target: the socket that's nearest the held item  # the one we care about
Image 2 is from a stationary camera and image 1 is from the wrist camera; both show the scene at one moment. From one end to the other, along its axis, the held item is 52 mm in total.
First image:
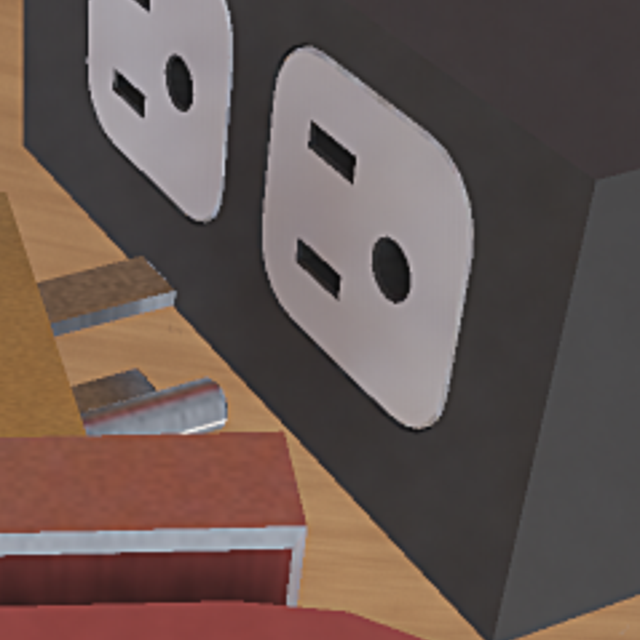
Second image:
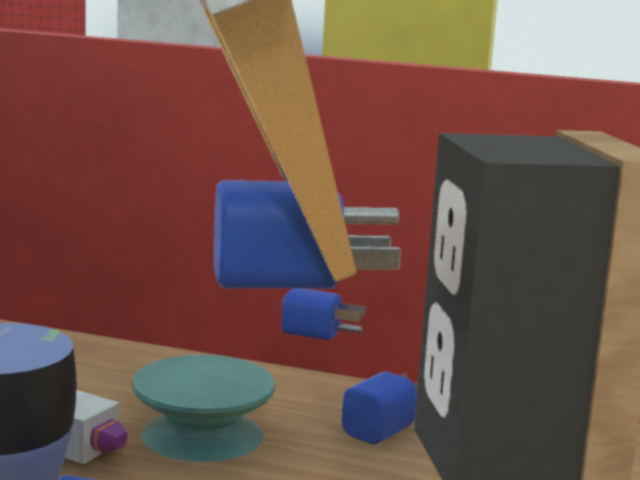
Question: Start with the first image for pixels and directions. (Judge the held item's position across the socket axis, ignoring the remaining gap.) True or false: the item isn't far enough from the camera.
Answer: False
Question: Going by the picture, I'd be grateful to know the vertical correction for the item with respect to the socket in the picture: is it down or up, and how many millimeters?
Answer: Up, 7.2 mm
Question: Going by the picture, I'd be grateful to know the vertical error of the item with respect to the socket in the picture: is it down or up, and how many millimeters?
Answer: Down, 7.2 mm
